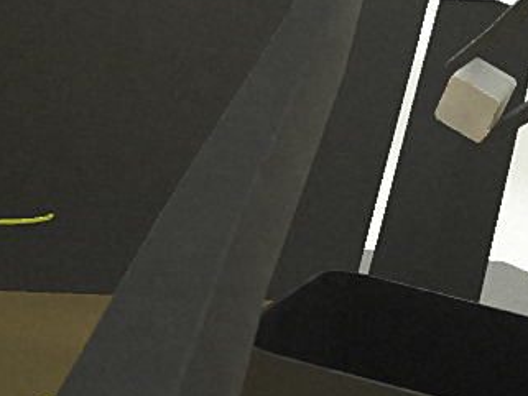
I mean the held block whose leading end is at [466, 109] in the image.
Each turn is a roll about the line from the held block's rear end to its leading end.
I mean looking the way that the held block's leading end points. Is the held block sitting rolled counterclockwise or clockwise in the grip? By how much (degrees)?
28° clockwise

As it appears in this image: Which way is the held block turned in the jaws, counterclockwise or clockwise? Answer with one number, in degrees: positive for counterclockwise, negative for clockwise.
28
